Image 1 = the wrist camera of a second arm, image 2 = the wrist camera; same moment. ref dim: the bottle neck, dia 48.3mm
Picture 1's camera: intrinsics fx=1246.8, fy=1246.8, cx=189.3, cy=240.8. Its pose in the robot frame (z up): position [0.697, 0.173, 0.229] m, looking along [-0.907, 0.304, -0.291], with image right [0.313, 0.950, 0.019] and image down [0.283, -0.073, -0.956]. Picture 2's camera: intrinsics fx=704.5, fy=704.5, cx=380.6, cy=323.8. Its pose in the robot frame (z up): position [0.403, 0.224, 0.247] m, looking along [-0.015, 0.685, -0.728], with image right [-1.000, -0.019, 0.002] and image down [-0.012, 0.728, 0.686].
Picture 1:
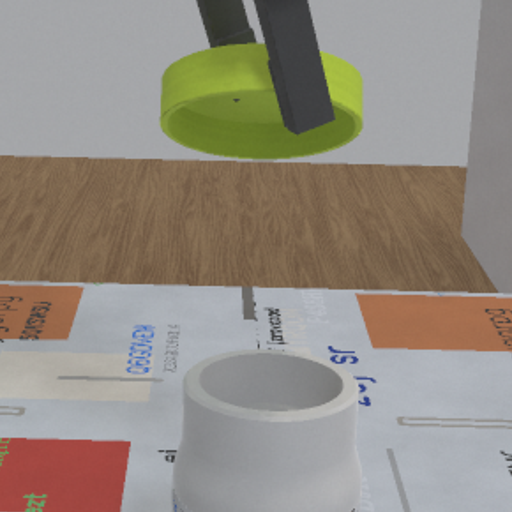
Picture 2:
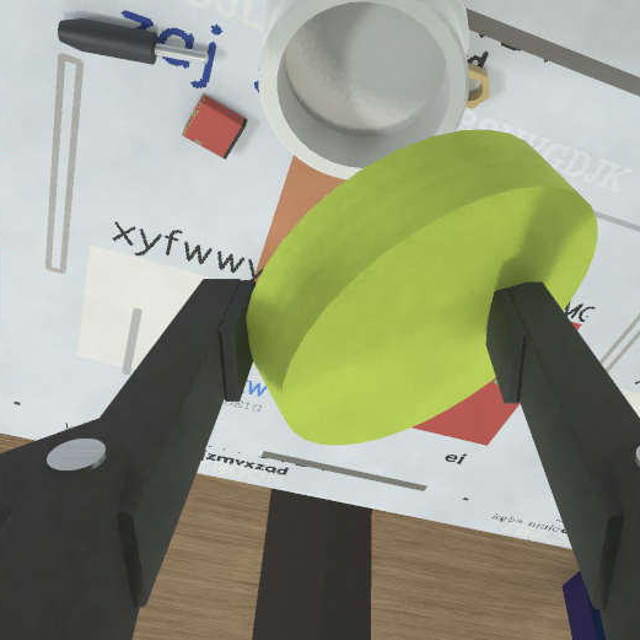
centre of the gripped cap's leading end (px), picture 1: [260, 127]
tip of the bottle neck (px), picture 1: [270, 380]
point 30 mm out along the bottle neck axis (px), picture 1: [275, 276]
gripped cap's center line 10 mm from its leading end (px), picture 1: [261, 92]
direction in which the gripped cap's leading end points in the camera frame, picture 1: [-0.03, 0.97, -0.25]
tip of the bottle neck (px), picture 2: [363, 92]
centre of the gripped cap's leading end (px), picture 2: [405, 275]
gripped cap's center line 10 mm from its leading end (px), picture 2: [439, 322]
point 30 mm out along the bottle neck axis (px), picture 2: [361, 159]
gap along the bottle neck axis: 69.1 mm
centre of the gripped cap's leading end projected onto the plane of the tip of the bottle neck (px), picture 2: [397, 81]
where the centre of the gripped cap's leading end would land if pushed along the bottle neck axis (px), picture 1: [251, 371]

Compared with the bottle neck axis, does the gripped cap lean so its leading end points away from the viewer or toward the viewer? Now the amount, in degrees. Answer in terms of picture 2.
12° toward

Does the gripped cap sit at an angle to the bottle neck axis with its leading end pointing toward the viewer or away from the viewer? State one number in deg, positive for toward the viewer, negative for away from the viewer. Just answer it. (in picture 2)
12

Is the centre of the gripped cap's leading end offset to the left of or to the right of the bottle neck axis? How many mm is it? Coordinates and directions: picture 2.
7.5 mm right

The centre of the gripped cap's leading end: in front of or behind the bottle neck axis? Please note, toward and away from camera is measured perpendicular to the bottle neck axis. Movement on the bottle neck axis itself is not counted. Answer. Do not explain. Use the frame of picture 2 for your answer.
in front

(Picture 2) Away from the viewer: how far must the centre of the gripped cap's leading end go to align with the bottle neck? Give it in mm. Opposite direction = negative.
2.5
